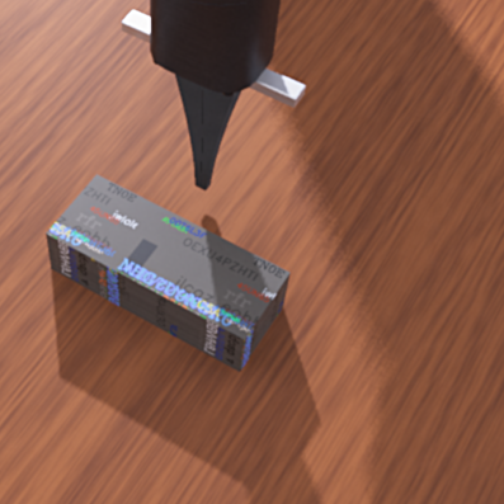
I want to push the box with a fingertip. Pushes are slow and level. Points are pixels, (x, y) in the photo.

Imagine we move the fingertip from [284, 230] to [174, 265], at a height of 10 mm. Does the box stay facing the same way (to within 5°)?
Yes
